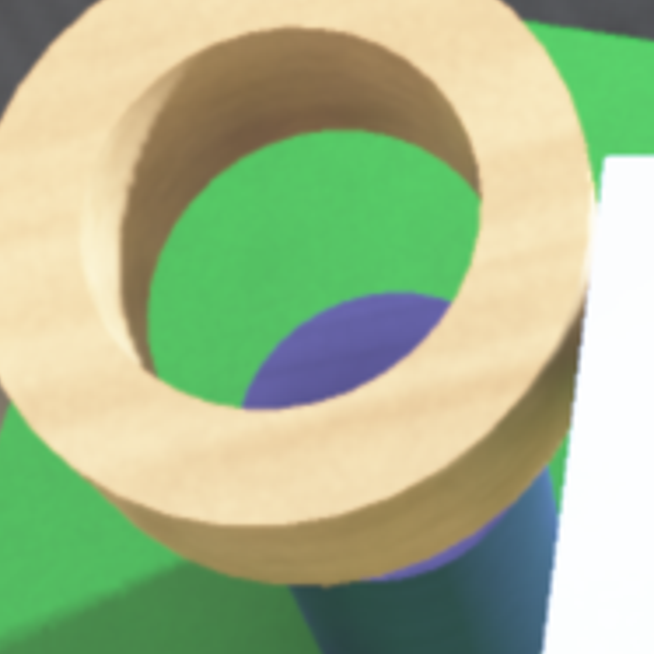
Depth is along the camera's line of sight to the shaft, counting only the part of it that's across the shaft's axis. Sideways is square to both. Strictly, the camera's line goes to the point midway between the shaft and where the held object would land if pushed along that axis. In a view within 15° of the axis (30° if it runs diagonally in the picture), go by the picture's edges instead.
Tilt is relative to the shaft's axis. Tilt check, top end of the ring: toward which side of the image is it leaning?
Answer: Left
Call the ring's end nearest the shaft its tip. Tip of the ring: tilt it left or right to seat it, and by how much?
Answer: Left by 3°
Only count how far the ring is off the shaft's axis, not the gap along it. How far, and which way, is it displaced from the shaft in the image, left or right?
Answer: 0.7 mm left
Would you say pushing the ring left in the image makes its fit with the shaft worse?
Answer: Yes
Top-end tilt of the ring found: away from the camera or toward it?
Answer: The top end is tilted 7° toward the camera.
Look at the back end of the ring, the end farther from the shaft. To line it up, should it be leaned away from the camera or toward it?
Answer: Away
